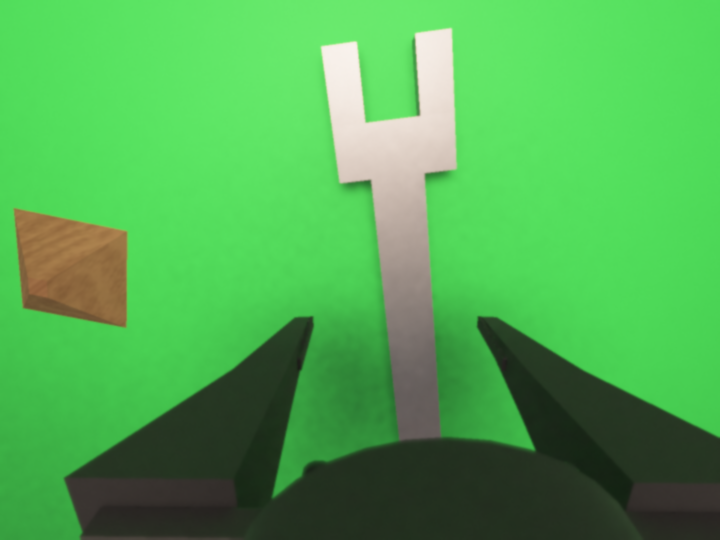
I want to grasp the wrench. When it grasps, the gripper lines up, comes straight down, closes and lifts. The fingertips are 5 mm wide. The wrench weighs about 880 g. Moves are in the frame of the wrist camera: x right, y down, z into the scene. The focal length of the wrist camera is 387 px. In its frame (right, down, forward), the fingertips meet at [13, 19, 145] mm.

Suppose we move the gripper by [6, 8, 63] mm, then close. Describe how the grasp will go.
It's held firmly, and lifts cleanly.

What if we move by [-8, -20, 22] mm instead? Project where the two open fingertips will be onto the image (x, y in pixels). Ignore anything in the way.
[302, 268] and [443, 267]

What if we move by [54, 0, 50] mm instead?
[432, 308] and [554, 308]

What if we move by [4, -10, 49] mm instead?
[333, 289] and [455, 288]

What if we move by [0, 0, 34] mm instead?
[322, 311] and [454, 311]

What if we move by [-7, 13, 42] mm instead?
[309, 336] and [436, 336]

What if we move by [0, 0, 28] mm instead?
[321, 312] and [457, 312]
